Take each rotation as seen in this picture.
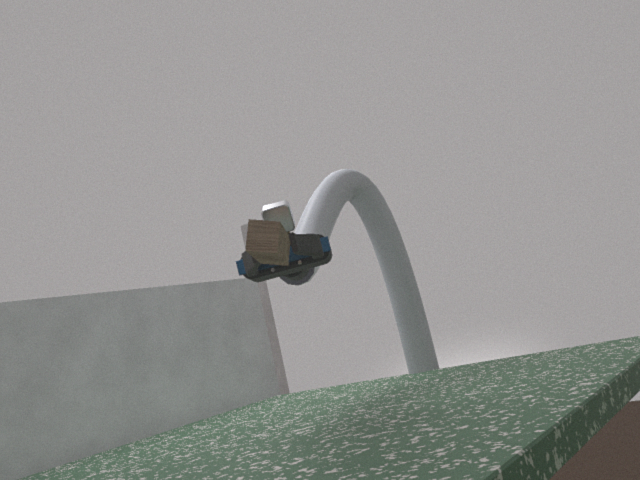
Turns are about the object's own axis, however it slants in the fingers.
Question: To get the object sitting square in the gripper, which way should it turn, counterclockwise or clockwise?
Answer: Counterclockwise
